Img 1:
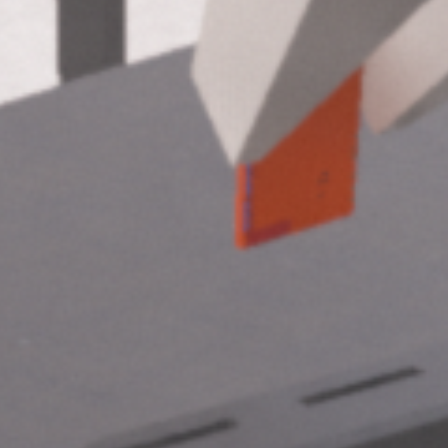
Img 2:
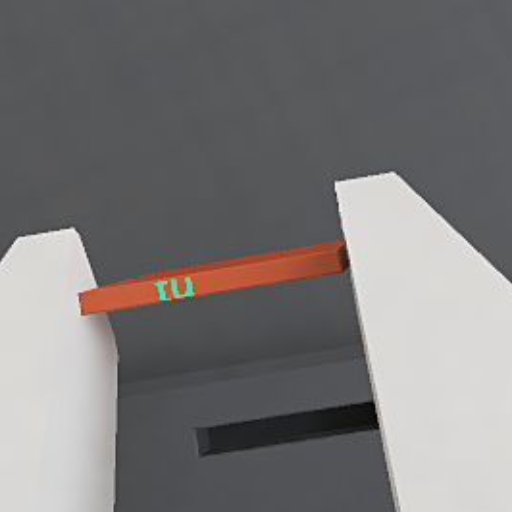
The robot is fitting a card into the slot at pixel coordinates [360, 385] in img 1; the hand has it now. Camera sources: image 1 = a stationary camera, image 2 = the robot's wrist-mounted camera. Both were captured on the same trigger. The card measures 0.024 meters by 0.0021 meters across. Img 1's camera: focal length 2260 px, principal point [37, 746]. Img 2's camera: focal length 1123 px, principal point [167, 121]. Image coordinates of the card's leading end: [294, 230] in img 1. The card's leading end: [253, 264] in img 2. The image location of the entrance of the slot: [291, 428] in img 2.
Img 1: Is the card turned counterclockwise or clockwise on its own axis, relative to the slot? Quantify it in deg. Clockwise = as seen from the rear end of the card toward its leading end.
0 degrees
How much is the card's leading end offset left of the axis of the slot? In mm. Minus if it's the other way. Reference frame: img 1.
12.3
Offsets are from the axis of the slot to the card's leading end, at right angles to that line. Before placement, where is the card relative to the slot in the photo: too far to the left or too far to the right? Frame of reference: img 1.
It's too far to the left.
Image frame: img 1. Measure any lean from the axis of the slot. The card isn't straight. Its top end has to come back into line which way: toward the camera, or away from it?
away
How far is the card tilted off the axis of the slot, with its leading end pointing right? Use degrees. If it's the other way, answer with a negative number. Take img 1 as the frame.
-1
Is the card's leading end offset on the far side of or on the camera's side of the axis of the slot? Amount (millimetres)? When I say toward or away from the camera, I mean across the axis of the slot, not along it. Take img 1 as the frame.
15.6 mm to the far side
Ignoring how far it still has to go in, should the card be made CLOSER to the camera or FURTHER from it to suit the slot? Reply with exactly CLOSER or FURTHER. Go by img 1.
CLOSER
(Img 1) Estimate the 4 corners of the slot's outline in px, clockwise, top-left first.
[295, 399], [411, 366], [424, 372], [308, 405]
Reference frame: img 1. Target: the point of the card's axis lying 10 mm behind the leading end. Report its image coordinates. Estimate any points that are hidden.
[297, 176]
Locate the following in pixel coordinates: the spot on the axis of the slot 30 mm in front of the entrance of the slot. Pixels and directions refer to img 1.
[368, 213]
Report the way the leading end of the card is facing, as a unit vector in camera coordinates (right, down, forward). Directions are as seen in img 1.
[0.02, 0.78, 0.63]
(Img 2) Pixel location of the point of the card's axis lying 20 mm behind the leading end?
[227, 275]
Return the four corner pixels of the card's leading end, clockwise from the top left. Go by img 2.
[153, 272], [354, 238], [357, 256], [156, 290]
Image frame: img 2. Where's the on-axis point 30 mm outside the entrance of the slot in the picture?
[276, 445]
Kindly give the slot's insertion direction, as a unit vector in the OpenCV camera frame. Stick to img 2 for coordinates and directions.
[0.16, 0.20, 0.97]
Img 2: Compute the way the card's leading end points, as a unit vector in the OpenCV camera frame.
[0.21, 0.07, 0.98]
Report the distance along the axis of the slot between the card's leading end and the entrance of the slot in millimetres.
21.9 mm
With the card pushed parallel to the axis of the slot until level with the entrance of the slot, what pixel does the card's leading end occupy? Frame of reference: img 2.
[267, 277]
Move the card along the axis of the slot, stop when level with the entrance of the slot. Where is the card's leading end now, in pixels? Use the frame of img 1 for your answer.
[291, 351]
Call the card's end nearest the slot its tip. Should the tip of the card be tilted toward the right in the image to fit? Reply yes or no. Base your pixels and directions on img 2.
no
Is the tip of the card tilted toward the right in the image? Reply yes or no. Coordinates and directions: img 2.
yes
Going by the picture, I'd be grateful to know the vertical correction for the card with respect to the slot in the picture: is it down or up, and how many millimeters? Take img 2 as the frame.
Down, 19.7 mm
